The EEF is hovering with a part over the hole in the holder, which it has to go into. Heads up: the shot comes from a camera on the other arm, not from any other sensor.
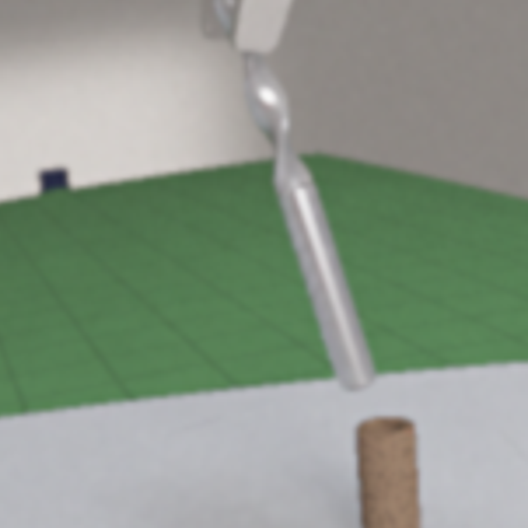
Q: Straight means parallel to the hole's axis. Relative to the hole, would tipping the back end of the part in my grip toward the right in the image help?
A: Yes
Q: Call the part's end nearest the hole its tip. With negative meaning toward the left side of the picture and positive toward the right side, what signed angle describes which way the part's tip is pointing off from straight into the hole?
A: +14°
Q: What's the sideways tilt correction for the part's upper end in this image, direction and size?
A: Right, 14°
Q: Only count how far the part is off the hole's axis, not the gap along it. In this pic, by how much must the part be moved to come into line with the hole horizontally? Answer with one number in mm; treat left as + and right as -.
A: -4.0 mm
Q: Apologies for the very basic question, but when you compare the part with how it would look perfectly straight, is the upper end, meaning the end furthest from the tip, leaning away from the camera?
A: Yes
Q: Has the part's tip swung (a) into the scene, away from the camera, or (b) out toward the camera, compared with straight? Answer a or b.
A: b
